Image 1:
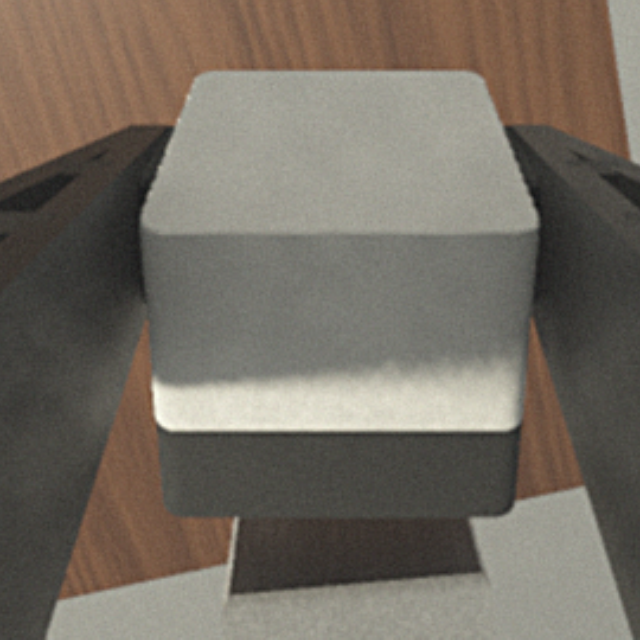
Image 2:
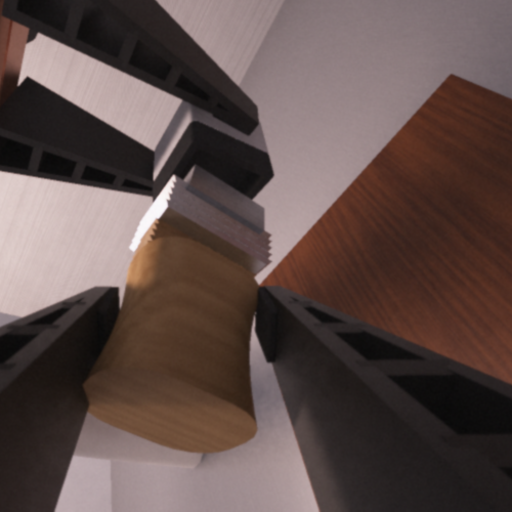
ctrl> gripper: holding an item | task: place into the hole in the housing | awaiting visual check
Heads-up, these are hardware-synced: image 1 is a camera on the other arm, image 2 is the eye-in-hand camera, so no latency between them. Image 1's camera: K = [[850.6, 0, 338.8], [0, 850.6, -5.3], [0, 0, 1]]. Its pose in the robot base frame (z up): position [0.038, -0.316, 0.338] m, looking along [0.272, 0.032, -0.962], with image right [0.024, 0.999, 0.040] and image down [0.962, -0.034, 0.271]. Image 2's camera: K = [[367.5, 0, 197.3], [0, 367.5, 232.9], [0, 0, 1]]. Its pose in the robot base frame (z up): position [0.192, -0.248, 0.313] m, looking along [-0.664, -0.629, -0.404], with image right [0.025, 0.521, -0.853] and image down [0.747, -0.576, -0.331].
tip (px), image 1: (350, 501)
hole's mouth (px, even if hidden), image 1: (339, 386)
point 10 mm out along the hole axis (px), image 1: (339, 462)
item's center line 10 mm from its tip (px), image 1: (356, 593)
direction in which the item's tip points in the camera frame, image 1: [-0.07, -1.00, -0.06]
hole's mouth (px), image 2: (211, 189)
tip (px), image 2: (208, 211)
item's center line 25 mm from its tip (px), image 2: (196, 269)
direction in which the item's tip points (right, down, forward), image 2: [0.14, -0.64, 0.76]
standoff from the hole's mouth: 12.1 mm
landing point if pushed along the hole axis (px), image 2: (206, 184)
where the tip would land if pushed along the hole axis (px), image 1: (350, 408)
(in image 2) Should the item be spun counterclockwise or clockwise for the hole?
Counterclockwise
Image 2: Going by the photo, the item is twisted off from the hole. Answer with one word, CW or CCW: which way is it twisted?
CW
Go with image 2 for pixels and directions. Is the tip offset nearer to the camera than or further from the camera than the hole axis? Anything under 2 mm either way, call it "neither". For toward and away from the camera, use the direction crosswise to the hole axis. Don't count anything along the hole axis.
nearer
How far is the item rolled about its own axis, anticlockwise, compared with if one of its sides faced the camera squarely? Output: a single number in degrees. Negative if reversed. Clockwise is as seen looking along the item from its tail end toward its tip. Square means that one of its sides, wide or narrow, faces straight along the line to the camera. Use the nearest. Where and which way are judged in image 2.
-24
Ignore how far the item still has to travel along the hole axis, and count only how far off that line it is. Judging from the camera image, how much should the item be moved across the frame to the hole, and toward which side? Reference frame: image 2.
1.8 mm toward the right
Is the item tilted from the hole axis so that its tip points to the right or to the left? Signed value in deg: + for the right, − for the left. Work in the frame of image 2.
10
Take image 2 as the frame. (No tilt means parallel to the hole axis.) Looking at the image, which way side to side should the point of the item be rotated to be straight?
Left
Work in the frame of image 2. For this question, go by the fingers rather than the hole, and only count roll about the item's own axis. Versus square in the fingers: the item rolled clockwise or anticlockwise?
clockwise
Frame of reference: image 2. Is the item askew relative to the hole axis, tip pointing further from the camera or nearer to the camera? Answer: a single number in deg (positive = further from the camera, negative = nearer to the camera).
12
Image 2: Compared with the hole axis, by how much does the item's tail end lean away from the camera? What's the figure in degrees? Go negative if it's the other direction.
-12
